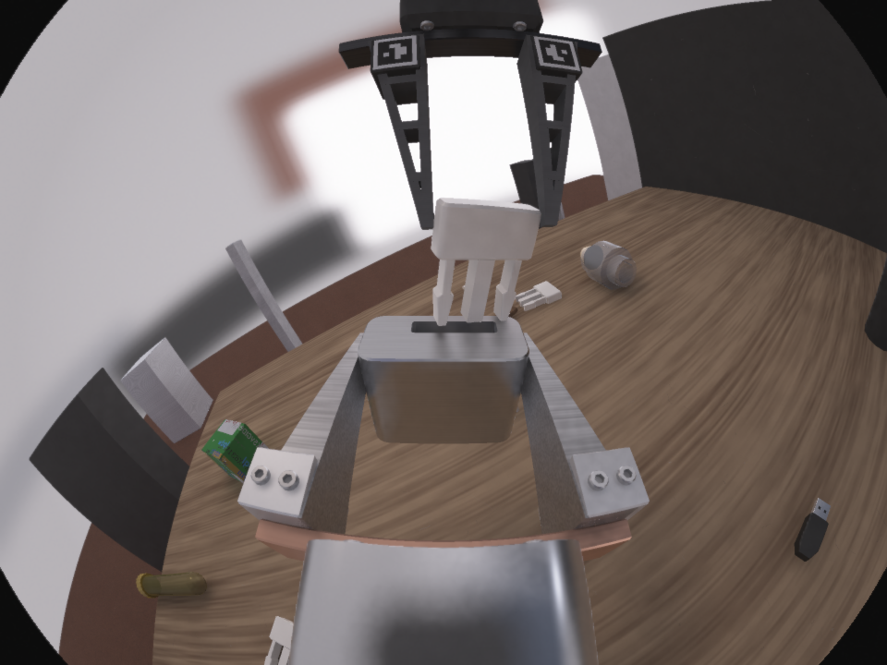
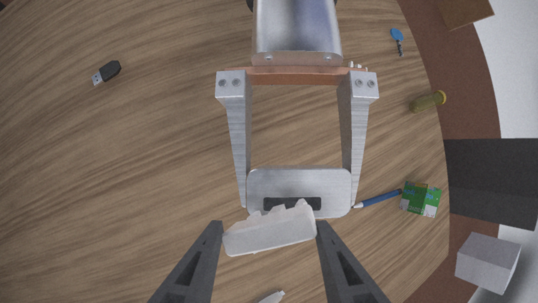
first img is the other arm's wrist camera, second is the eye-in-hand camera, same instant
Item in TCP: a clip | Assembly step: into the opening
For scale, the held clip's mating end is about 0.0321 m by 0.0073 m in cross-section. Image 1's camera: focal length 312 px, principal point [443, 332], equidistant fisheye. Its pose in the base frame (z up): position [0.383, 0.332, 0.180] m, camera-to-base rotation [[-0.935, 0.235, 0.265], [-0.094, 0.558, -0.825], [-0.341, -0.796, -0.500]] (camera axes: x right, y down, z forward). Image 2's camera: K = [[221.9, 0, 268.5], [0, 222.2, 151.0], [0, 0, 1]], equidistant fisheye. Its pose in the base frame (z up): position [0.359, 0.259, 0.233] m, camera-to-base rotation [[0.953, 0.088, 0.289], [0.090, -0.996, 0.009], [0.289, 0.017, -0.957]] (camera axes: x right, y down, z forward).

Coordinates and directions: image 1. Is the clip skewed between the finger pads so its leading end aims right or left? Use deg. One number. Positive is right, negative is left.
-9

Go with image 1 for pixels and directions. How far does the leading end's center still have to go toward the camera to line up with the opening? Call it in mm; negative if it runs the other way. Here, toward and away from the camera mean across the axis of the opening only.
4.1

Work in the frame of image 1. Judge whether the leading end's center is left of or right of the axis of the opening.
Right

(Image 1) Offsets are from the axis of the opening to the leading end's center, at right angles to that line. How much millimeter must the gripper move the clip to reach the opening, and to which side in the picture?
6.4 mm to the left

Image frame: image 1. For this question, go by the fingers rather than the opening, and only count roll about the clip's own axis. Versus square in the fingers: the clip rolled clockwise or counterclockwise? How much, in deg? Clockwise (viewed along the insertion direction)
Counterclockwise, 17°

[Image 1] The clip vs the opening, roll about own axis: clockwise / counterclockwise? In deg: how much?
Counterclockwise, 17°

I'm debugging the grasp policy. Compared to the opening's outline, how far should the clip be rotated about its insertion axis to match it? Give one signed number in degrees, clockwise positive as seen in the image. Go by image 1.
17°

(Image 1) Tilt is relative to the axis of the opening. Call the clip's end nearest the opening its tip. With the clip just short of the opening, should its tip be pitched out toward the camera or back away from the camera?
Out toward the camera

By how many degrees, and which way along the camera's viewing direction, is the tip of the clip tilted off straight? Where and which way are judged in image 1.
2° away from the camera
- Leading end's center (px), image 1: [471, 317]
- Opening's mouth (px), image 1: [454, 326]
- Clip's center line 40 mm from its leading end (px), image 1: [489, 218]
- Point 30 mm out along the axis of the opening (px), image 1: [455, 252]
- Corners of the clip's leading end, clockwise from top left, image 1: [433, 315], [499, 310], [507, 320], [438, 326]
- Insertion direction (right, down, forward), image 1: [0.00, 0.83, 0.56]
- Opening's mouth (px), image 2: [292, 204]
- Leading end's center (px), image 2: [280, 211]
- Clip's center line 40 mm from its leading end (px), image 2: [268, 233]
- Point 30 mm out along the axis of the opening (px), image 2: [295, 219]
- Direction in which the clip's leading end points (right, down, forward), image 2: [0.16, 0.05, 0.99]
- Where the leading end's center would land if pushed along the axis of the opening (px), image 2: [280, 210]
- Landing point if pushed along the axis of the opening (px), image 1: [470, 321]

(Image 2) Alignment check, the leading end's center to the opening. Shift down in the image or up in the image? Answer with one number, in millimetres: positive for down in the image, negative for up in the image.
-3.6
